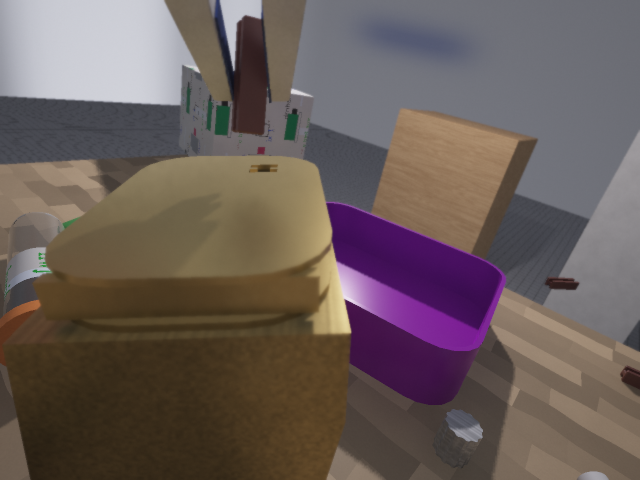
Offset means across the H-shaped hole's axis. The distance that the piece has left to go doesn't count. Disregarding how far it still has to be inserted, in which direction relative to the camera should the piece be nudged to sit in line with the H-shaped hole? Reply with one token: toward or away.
away
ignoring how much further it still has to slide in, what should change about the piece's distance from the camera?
make it farther
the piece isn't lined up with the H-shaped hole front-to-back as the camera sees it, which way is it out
forward, toward the camera
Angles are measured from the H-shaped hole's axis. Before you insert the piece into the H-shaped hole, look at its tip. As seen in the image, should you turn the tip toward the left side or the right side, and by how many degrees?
The right side, 7 degrees
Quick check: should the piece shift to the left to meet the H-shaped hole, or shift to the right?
It should shift to the right.
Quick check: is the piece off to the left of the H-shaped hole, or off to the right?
It's off to the left.
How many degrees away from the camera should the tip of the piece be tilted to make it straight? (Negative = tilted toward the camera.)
12°
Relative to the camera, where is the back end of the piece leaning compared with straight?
Away from the camera
